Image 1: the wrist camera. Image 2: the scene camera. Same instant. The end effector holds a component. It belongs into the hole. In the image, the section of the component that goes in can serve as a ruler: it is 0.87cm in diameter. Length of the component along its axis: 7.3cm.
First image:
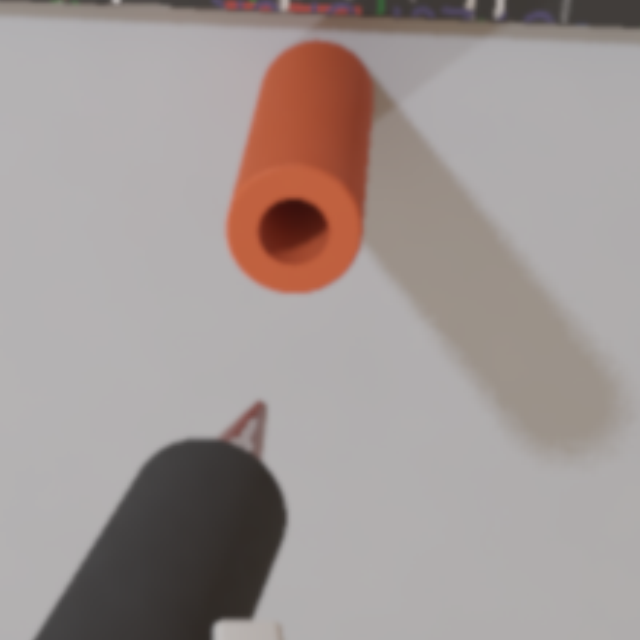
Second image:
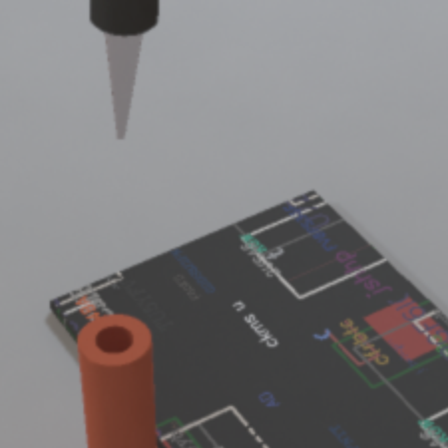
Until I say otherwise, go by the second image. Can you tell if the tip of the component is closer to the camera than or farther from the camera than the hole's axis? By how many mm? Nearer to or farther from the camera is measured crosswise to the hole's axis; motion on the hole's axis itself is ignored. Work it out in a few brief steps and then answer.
The second image: tip at [120, 137], hole at [114, 339]
The first image: tip at [260, 408], hole at [293, 231]
Let g be the gap along the axis, d the offset away from the second image's camera, and s the offset to the right in the second image
s ≈ 4.6 mm
In the second image it looks 44.1 mm out along the axis: 0.7 g + 0.72 d - 0.01 s = 44.1
In the first image it looks -0.3 mm across the axis (right is positive): -0.94 d + 0.35 s = -0.3
Solving: g = 61.0 mm, d = 2.0 mm
So: farther, 2.0 mm
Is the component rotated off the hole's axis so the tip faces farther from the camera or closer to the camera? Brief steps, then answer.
If it were straight, the component would be seen about 52° from end-on
It's seen about 60° from end-on
Its back end leans 60 - 52 = 8° farther from the camera, so its tip points closer to the camera
So: closer
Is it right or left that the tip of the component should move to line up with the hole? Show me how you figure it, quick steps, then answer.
Tip at [120, 137], hole at [114, 339]
Gap along the axis ≈ 60.9 mm
Pushed straight in, it lands at [132, 332]
Its miss has a component of 18.7 px right
Scale that way ≈ 4.06 px/mm
Offset = 18.7 / 4.06 = 4.6 mm
So: left
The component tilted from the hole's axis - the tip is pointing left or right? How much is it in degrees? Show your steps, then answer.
Tip at [120, 137]
30 mm back along its center line: [124, 11]
If it were straight, that would be at [113, 22]
The difference has a component of 11.4 px right
At about 4.84 px/mm, that's 11.4 / 4.84 = 2.4 mm
Its back end leans asin(2.4 / 30) = 5° that way, so its tip points left
So: left, 5 degrees
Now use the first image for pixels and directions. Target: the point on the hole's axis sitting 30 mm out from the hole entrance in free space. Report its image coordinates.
[277, 326]
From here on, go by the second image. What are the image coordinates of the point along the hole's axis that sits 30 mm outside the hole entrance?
[107, 249]
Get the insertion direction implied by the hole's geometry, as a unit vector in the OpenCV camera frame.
[0.06, 0.72, 0.69]
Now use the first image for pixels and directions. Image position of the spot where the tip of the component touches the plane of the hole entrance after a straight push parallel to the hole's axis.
[297, 195]
